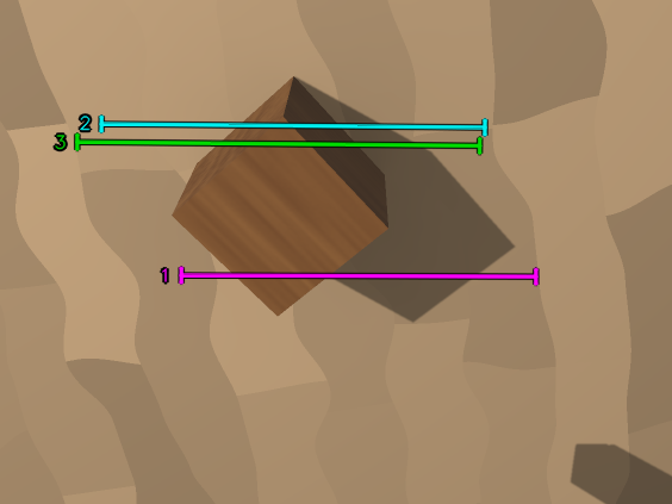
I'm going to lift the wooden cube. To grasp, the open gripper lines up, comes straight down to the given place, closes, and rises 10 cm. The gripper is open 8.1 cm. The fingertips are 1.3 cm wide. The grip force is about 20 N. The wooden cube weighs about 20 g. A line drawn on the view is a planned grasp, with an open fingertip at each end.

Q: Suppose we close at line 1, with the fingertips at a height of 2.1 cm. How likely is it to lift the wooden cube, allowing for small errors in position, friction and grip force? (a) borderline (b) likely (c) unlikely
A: c
